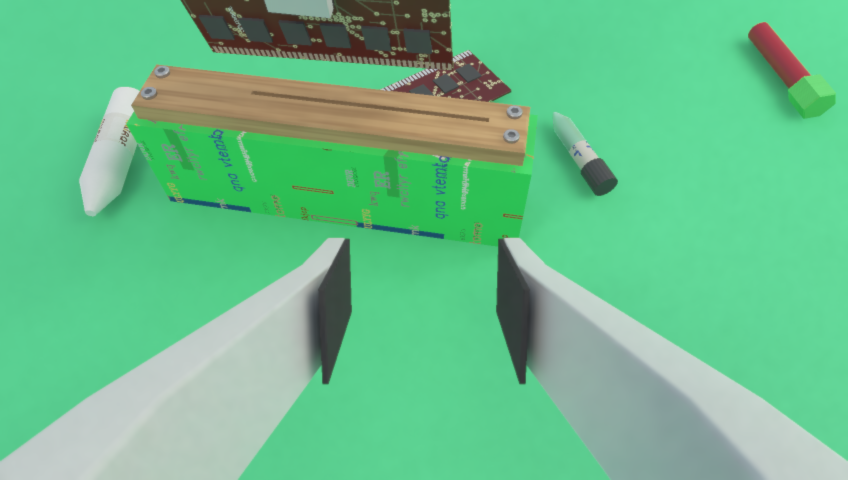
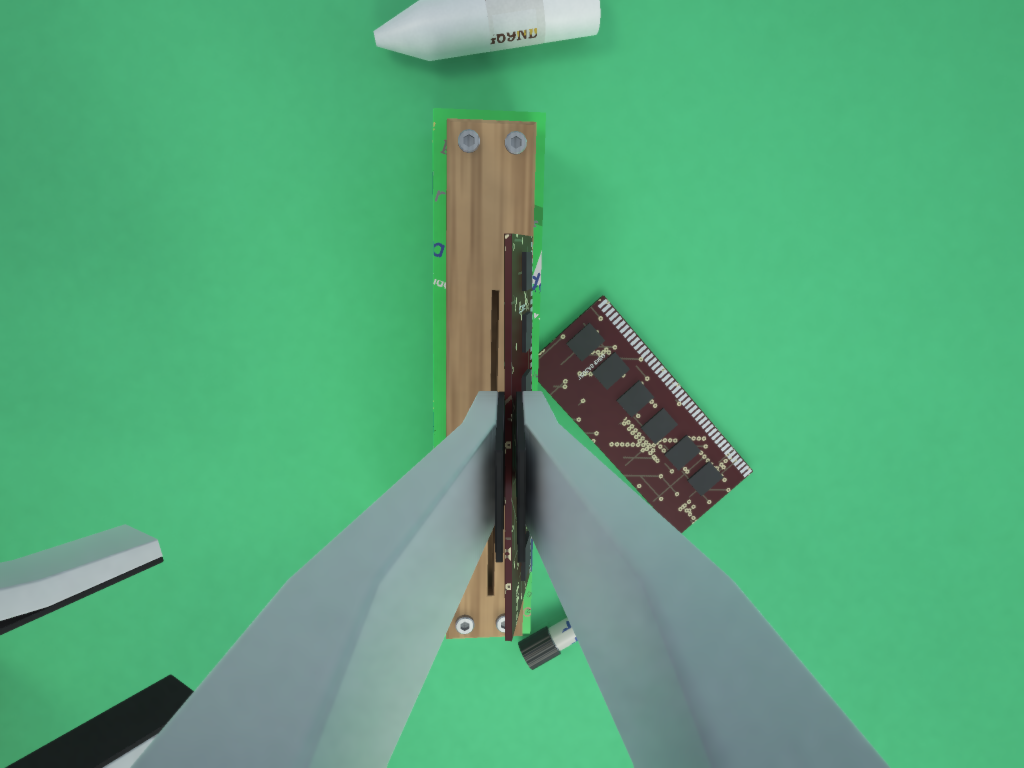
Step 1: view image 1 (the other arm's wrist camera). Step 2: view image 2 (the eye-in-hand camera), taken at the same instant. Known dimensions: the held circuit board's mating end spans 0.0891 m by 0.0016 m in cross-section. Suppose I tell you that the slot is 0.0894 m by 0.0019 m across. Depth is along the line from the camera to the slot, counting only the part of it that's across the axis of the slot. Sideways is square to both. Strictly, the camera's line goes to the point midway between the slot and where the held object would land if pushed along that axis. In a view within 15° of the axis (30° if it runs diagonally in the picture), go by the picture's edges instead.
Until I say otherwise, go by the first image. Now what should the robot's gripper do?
Swing the held circuit board's tail end 6° to the right and 13° away from the viewer, pivoting on its leading end. Move the held circuit board 11 mm to the right and 12 mm toward the viewer. Then slide it straight in.
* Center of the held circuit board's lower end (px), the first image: (330, 59)
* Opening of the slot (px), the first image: (368, 105)
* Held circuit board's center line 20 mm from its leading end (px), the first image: (317, 22)
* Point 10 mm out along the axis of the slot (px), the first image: (365, 84)
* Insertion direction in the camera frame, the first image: [0.01, 0.56, 0.83]
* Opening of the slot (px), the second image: (493, 450)
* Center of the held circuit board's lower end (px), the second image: (528, 410)
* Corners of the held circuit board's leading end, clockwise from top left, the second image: (526, 245), (532, 245), (531, 562), (525, 562)
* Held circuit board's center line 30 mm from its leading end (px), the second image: (512, 440)
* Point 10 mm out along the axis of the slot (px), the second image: (496, 461)
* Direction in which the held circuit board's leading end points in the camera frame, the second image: [0.14, -0.19, 0.97]
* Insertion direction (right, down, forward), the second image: [-0.11, -0.22, 0.97]
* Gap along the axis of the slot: 12 mm
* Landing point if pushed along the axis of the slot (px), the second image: (522, 399)
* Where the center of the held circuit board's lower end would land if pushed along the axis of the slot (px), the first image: (335, 86)
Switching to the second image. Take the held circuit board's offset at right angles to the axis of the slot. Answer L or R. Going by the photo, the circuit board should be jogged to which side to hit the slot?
L
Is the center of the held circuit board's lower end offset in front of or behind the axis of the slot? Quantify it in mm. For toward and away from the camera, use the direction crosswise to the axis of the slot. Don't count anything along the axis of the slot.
In front, 10 mm
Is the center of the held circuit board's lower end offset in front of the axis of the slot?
Yes
